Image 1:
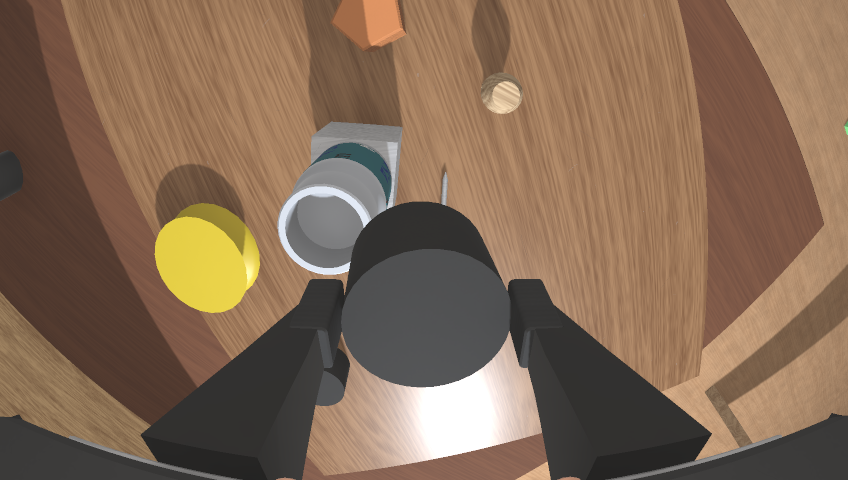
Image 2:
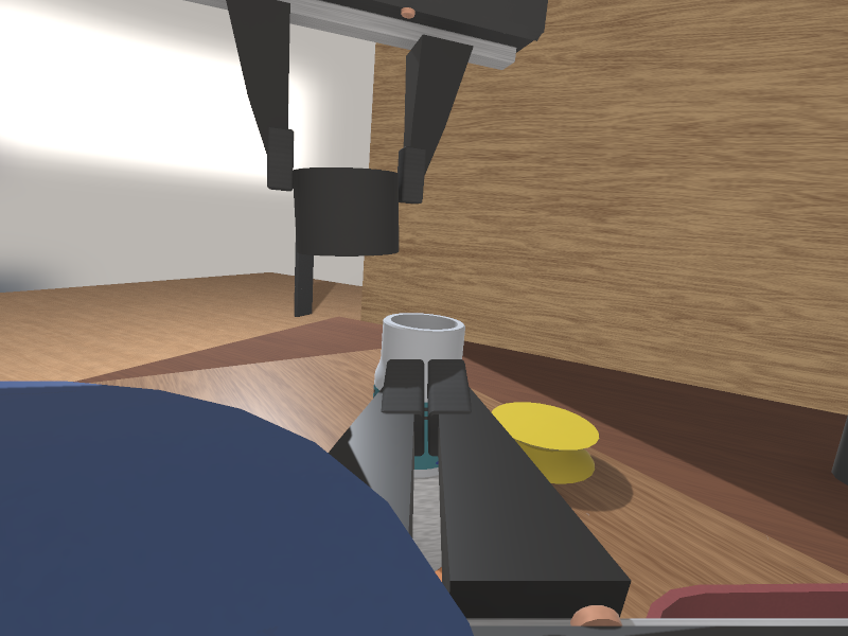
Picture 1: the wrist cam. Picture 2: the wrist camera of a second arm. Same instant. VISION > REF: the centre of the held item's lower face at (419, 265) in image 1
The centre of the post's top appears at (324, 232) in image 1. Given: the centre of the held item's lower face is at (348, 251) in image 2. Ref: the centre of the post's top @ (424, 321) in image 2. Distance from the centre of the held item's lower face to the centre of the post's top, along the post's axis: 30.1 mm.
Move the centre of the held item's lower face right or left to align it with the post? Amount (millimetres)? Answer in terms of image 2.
right, 35.5 mm
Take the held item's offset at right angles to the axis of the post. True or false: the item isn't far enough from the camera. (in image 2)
True
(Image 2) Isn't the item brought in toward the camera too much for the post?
Yes
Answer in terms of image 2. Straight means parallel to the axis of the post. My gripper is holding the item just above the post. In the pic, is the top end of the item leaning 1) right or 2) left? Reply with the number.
2
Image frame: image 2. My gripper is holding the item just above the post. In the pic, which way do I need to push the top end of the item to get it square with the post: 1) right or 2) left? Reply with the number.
1
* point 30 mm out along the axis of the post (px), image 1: (304, 269)
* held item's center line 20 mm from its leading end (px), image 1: (424, 300)
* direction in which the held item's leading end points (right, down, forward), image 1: [-0.07, -0.42, 0.91]
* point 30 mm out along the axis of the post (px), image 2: (430, 256)
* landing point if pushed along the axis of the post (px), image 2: (345, 321)
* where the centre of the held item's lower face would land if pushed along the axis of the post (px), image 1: (420, 227)
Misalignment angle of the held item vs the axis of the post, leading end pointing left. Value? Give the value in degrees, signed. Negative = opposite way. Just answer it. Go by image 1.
+4.1
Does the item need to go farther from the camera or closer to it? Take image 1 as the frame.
Farther from the camera, by 13.1 mm.
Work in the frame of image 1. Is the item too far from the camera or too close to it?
Too close to the camera, by 13.1 mm.
